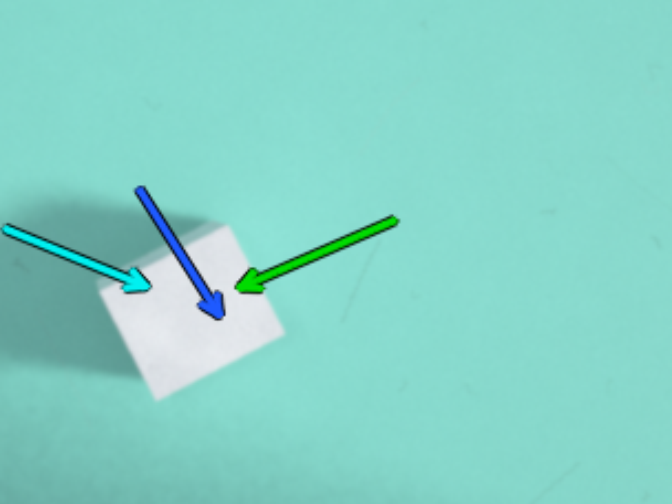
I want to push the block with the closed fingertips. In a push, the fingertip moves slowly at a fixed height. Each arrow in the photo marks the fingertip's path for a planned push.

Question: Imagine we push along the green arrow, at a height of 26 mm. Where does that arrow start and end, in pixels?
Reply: From [393, 220] to [240, 287]

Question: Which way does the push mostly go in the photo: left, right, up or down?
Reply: left

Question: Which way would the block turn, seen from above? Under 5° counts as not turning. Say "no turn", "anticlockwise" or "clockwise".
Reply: no turn
